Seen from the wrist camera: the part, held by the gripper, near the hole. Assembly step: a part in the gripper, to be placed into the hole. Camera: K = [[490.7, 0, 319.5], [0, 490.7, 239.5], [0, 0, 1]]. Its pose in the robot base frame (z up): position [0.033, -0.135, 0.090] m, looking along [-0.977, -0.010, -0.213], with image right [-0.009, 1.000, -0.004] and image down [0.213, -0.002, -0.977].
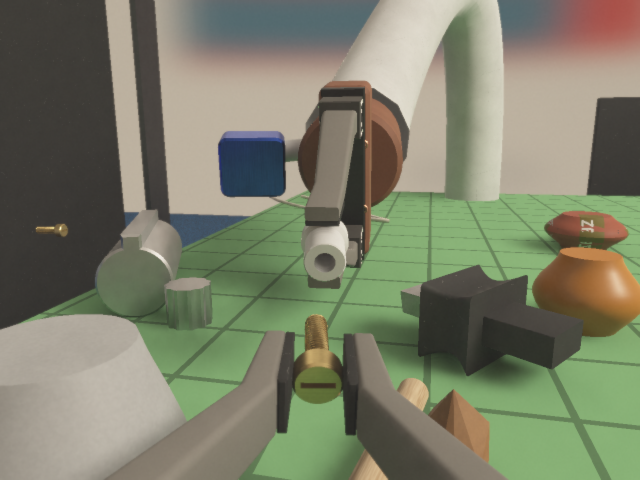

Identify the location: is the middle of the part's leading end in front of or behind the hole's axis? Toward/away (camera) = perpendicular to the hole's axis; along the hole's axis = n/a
behind
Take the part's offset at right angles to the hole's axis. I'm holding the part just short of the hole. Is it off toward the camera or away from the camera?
It's off away from the camera.
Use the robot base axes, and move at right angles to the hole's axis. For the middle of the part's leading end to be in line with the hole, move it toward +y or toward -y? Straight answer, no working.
+y
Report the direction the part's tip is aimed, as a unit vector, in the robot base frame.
[-0.98, -0.04, 0.19]
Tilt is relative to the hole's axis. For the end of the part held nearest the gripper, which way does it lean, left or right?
right
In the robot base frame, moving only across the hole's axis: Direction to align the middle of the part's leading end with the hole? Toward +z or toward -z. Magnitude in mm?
2.0 mm +z
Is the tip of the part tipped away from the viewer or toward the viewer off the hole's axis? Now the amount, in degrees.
0°
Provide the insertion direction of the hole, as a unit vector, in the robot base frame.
[-0.98, 0.00, 0.18]
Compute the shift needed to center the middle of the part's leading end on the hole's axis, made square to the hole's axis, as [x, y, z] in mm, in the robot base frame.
[0.4, 2.4, 2.0]
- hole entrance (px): (324, 262)
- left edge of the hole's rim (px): (314, 262)
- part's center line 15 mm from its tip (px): (317, 358)
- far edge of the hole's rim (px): (324, 272)
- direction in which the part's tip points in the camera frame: [-0.03, -0.39, 0.92]
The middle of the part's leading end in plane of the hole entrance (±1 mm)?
no
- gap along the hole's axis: 33.0 mm
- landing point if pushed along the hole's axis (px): (317, 268)
